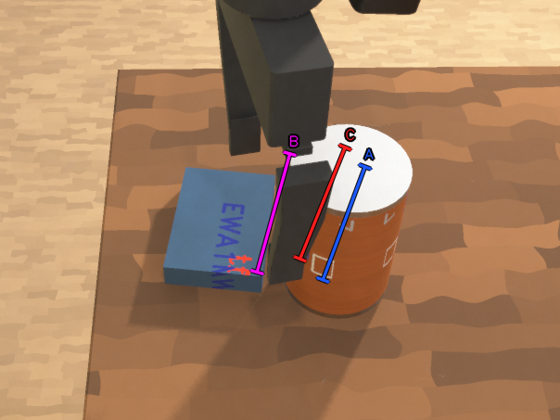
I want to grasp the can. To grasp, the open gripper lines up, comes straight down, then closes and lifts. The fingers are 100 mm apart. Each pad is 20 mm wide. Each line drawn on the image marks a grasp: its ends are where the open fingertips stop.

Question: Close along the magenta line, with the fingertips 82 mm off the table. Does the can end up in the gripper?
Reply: No
